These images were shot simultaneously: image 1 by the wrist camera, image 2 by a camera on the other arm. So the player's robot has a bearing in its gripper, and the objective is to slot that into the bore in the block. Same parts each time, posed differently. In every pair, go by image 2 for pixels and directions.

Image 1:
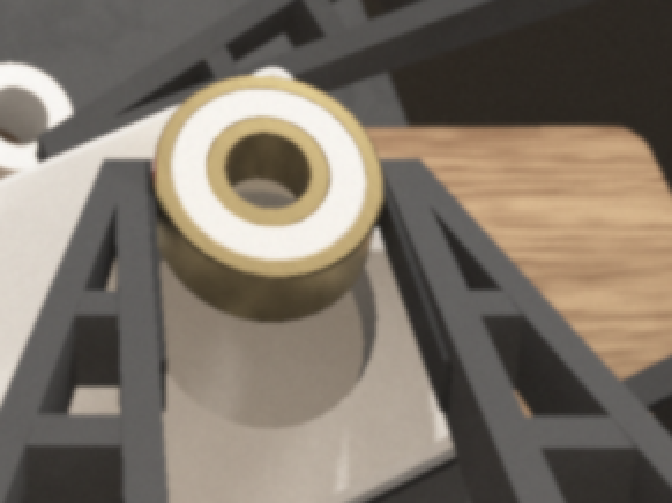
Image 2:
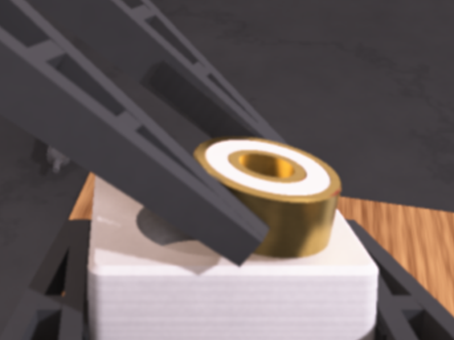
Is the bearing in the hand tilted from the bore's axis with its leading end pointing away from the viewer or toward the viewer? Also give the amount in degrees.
Away, 1.8 degrees
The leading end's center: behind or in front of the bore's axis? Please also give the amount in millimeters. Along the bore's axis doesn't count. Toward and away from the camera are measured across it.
In front, 2.9 mm
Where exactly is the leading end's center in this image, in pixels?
(256, 218)
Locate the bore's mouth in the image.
(208, 221)
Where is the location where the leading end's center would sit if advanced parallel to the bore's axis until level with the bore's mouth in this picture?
(256, 231)

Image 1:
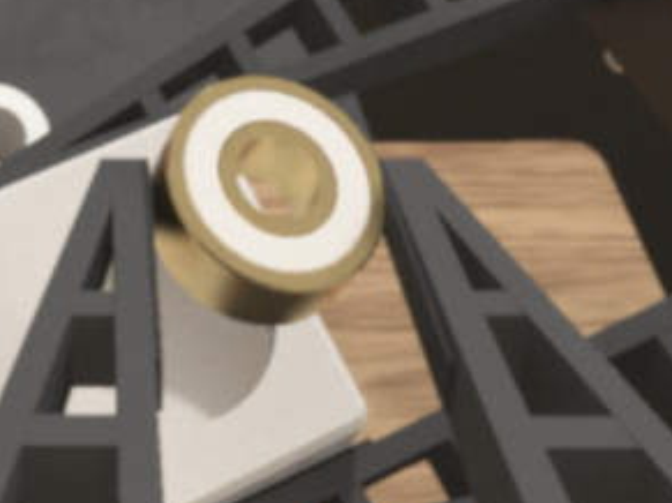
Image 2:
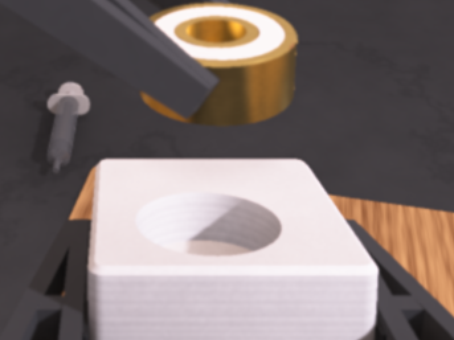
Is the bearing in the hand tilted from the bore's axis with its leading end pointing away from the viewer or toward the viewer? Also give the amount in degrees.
Away, 12.3 degrees
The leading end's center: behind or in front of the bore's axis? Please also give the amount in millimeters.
In front, 8.3 mm
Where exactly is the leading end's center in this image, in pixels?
(215, 87)
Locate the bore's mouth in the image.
(208, 221)
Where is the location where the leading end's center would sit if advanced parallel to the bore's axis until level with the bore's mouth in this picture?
(212, 242)

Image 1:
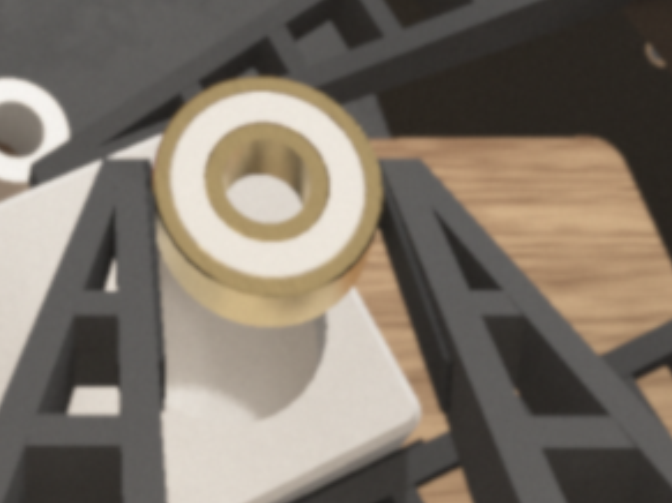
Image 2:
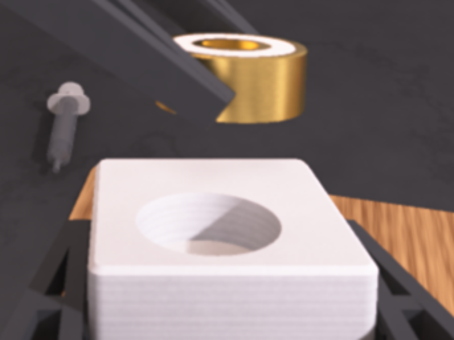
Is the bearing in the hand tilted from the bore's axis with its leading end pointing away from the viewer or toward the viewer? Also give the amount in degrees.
Toward, 2.2 degrees
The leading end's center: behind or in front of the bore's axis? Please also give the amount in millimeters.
In front, 4.0 mm
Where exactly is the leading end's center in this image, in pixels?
(228, 102)
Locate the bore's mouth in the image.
(208, 221)
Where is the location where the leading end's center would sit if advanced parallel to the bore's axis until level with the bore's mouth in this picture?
(226, 232)
